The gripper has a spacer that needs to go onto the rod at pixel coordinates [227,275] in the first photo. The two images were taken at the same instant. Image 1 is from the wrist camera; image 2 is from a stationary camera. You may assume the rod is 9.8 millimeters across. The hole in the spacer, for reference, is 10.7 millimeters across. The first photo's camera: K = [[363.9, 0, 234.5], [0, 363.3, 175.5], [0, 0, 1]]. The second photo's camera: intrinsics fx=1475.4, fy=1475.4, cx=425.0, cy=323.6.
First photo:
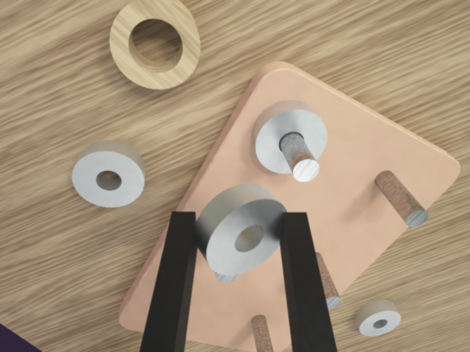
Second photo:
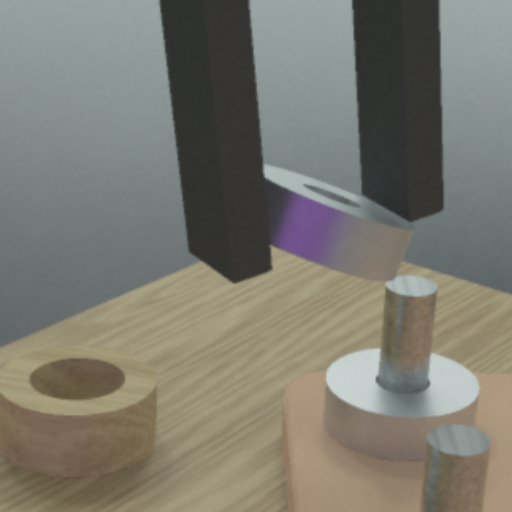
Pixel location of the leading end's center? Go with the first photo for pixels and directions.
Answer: [234, 221]
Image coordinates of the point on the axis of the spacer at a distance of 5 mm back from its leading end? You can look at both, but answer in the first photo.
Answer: [242, 230]
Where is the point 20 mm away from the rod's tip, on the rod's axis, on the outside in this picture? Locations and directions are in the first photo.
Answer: [233, 315]
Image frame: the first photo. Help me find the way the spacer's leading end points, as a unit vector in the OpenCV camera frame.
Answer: [-0.48, -0.50, 0.72]
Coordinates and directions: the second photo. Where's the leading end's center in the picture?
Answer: [312, 248]
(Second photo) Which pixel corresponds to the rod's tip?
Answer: [459, 439]
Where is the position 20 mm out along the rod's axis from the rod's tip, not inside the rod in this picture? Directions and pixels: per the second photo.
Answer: [472, 319]
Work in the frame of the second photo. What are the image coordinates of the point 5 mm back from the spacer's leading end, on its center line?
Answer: [323, 220]
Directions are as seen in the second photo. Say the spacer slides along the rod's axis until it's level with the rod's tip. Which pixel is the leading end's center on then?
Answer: [307, 328]
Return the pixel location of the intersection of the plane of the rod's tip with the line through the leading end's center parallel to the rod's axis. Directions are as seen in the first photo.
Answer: [229, 193]
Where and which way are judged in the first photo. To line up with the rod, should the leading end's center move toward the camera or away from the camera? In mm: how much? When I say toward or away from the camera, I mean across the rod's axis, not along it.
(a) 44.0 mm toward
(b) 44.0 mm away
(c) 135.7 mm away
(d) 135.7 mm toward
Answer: b
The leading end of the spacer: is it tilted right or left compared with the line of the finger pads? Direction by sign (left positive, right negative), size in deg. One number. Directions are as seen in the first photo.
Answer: 30
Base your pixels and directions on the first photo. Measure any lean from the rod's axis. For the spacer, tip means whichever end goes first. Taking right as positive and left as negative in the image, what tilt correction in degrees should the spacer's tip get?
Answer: 21°
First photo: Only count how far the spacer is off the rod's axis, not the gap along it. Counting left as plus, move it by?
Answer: 6.4 mm
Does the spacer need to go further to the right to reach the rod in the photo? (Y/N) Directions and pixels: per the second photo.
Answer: Y
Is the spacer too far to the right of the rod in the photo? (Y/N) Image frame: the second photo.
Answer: N
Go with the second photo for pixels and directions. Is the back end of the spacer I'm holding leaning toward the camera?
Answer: No.
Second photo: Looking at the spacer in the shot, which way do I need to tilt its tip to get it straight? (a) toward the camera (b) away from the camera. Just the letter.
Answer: b
